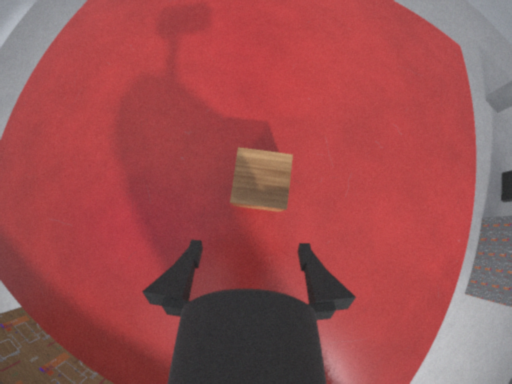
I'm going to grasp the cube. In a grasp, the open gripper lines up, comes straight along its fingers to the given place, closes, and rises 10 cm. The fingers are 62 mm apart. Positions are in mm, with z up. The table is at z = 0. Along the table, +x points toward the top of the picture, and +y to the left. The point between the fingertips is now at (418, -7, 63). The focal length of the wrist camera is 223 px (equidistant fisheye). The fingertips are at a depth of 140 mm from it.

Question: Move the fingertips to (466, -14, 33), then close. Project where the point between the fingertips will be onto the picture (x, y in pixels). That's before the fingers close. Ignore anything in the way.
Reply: (260, 180)

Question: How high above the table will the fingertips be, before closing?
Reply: 33 mm

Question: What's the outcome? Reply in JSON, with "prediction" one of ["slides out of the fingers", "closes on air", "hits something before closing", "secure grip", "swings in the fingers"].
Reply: {"prediction": "secure grip"}

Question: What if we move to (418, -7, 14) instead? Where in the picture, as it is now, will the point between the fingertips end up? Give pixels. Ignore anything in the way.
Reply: (250, 239)

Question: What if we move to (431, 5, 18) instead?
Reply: (237, 224)

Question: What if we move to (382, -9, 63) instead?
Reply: (254, 298)

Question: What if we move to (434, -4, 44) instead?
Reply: (246, 220)

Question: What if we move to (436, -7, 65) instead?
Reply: (250, 218)

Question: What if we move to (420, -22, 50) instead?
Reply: (272, 241)

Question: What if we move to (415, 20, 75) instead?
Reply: (205, 252)
